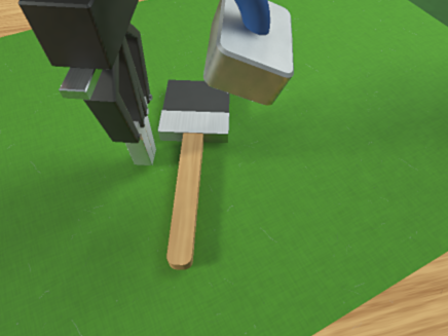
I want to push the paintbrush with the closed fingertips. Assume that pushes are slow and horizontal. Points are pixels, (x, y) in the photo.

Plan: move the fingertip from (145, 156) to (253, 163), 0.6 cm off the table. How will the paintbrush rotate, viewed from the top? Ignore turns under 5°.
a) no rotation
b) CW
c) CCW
c
